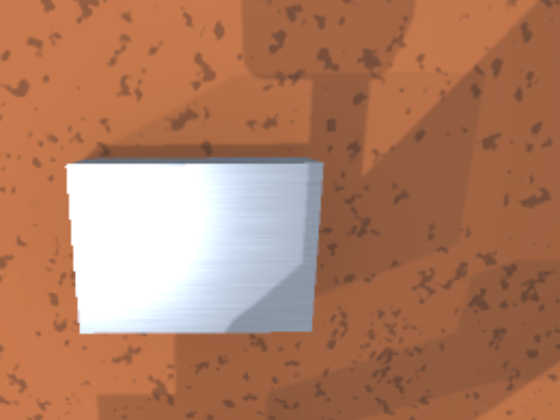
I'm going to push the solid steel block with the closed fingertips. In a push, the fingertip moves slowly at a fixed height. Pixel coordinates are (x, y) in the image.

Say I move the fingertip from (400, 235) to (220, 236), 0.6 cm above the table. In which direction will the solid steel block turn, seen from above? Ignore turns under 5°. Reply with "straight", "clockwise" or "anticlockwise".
straight
